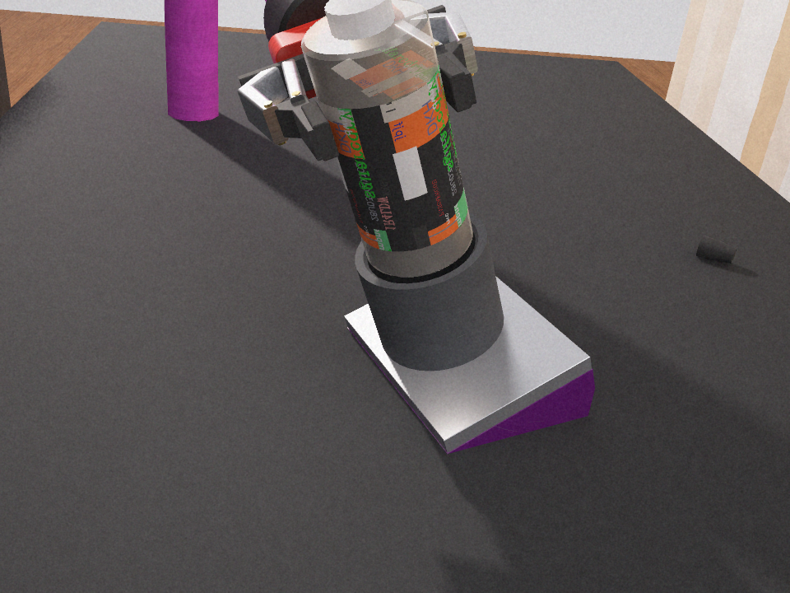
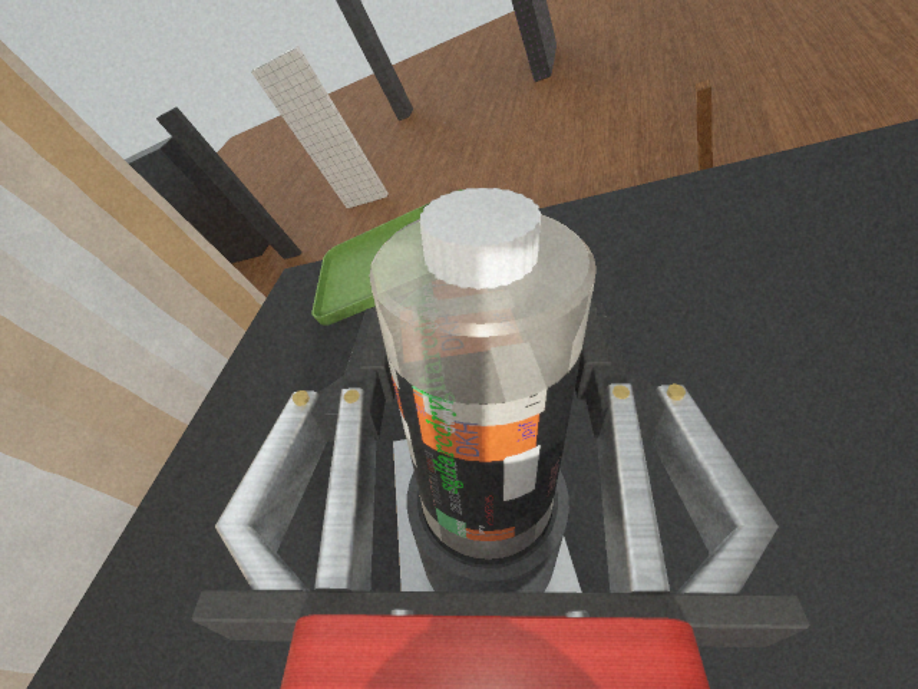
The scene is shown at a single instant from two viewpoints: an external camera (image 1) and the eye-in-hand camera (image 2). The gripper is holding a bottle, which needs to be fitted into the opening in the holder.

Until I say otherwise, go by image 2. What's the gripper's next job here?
It's lined up and straight, so guide it straight in.
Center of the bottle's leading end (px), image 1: (419, 243)
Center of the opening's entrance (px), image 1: (420, 245)
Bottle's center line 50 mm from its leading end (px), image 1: (400, 169)
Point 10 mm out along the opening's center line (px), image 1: (416, 231)
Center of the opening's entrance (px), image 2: (486, 494)
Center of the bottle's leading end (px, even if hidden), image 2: (486, 493)
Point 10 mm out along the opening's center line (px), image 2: (486, 483)
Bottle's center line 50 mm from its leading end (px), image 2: (485, 430)
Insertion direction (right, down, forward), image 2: [0.05, 0.70, 0.71]
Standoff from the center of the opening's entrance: 1 mm
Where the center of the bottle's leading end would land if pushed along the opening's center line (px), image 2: (486, 494)
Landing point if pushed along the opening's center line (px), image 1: (420, 245)
